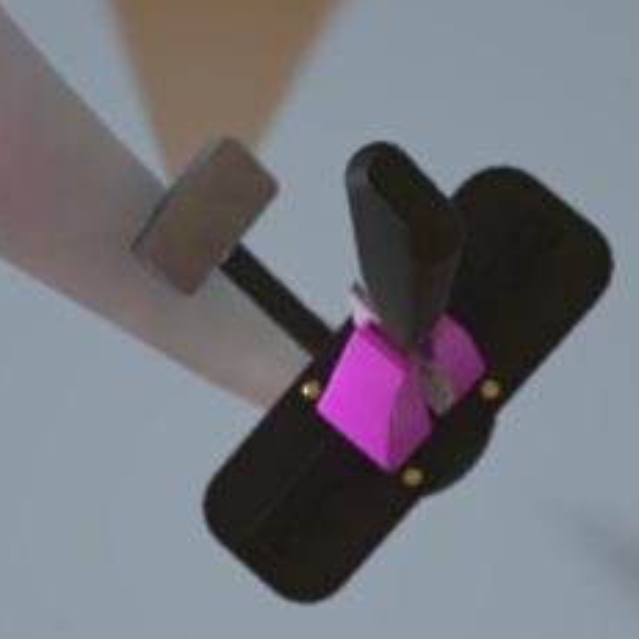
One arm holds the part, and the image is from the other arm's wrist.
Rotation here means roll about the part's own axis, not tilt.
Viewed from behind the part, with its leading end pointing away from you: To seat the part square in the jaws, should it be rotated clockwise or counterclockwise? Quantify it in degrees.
Clockwise, 7 degrees

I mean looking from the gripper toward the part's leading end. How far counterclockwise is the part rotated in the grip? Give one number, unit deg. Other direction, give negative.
7

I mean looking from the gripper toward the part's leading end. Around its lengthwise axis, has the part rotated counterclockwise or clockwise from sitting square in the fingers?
Counterclockwise

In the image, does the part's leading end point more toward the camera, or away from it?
Toward

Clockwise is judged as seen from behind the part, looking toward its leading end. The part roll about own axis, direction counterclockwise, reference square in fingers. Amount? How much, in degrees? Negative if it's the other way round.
7
